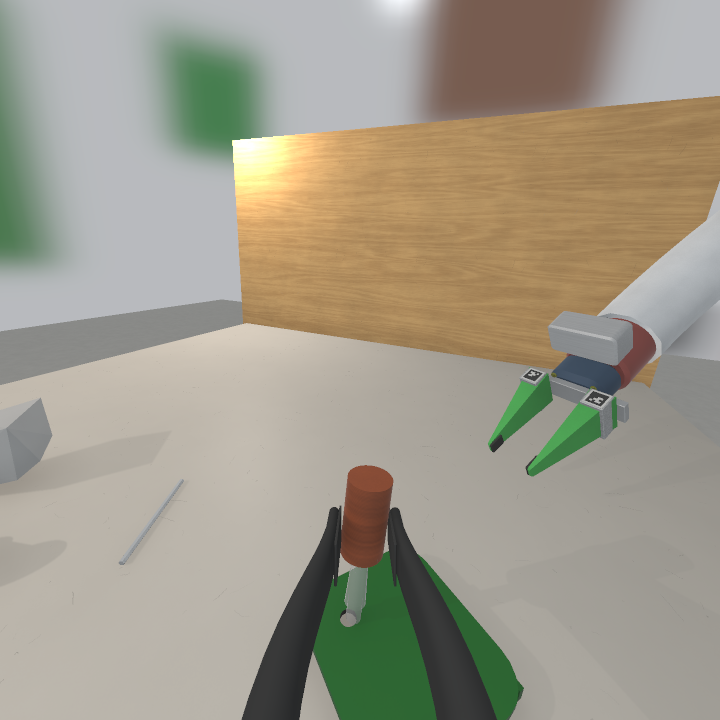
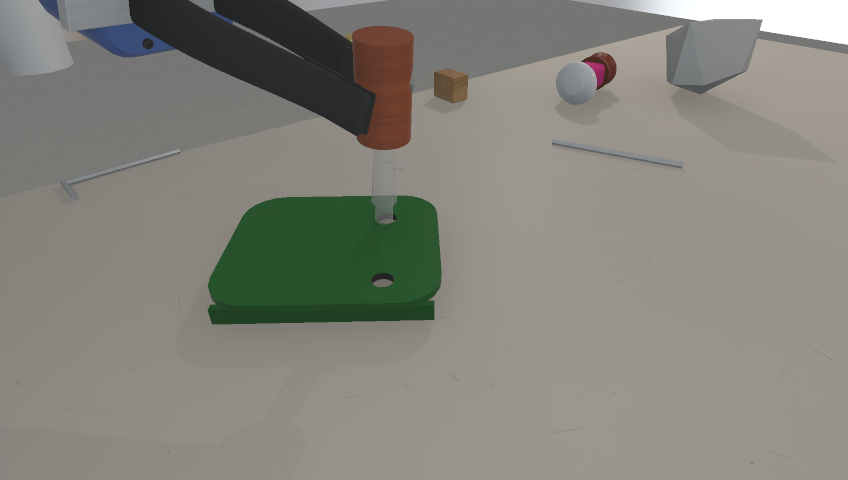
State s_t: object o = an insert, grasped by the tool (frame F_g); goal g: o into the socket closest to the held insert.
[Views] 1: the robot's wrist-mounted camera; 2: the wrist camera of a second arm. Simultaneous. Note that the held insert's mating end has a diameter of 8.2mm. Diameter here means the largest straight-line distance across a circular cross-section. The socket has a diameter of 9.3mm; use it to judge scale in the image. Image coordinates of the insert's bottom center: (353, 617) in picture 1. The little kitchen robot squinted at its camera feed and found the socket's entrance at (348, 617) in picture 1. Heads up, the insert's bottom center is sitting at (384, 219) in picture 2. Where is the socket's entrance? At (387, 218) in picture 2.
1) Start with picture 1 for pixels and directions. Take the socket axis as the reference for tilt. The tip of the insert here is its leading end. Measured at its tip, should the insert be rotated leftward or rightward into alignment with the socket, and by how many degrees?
Rightward, 3°
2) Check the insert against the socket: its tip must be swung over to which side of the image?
Right
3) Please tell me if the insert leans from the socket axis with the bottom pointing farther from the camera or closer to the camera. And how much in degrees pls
5 deg closer
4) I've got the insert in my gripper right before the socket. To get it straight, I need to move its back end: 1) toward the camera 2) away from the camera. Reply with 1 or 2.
1
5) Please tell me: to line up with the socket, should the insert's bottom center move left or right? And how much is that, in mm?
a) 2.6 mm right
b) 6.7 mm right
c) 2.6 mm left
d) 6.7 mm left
c
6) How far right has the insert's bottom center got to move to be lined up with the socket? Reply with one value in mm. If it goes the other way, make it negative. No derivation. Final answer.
-2.6
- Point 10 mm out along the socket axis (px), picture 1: (349, 604)
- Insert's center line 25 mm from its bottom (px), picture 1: (357, 579)
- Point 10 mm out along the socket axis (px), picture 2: (386, 200)
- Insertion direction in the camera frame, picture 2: [0.00, 0.84, 0.55]
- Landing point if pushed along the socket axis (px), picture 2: (384, 220)
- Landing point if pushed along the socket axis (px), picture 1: (353, 617)
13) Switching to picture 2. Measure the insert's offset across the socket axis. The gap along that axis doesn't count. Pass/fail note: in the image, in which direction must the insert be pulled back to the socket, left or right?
Right
